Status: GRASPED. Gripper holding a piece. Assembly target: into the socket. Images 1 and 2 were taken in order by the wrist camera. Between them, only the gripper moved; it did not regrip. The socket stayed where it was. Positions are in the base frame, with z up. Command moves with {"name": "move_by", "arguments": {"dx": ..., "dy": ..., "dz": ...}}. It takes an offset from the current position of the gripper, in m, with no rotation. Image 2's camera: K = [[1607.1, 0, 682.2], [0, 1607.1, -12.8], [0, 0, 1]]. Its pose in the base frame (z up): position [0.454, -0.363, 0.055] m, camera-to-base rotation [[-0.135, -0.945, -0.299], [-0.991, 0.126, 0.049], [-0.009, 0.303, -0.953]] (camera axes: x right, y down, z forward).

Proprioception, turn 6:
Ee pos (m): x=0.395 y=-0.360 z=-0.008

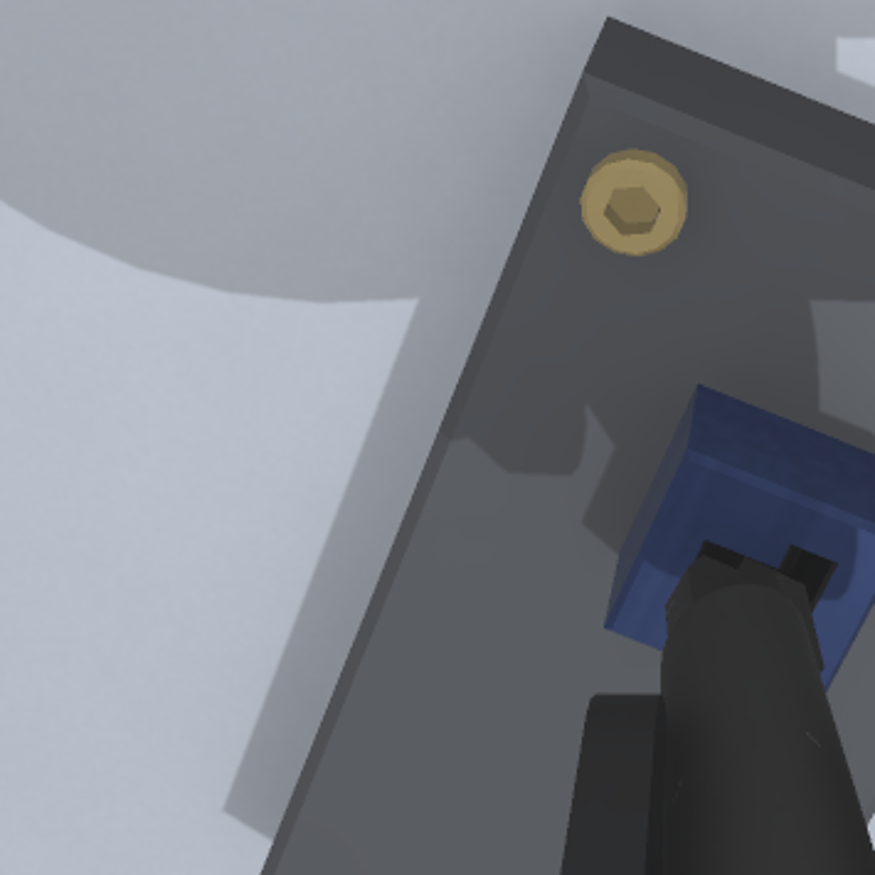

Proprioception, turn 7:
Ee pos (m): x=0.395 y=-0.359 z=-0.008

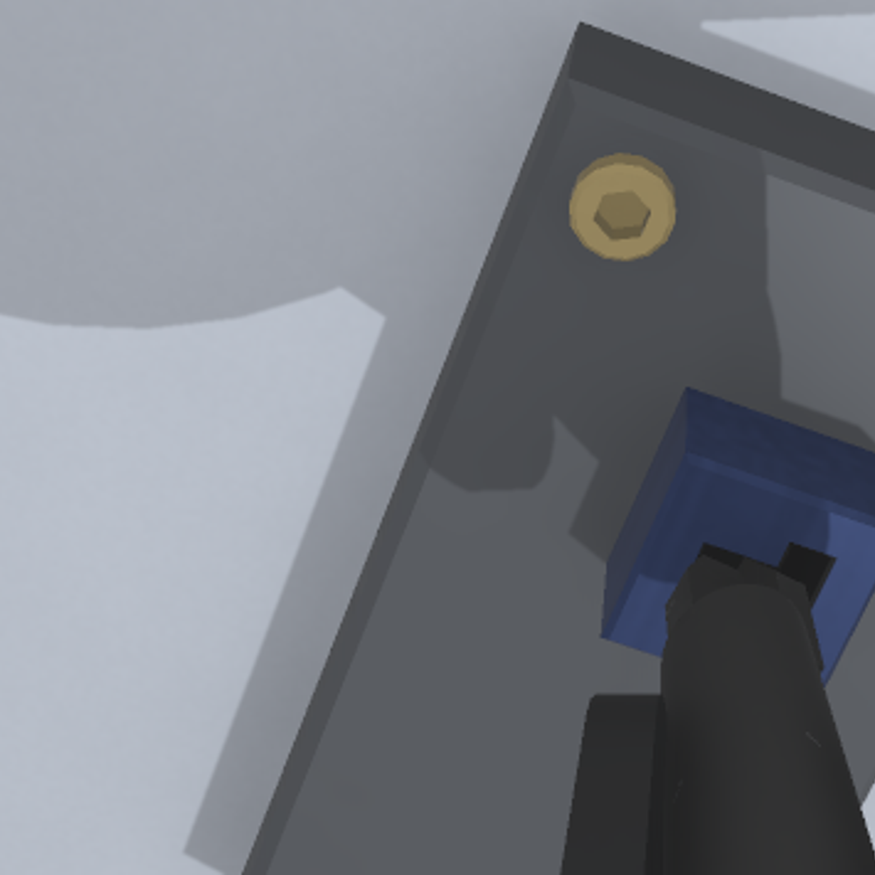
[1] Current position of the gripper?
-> x=0.395 y=-0.359 z=-0.008
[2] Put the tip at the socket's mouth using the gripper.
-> {"name": "move_by", "arguments": {"dx": -0.001, "dy": -0.002, "dz": 0.000}}
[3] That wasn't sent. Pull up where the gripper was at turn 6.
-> x=0.395 y=-0.360 z=-0.008
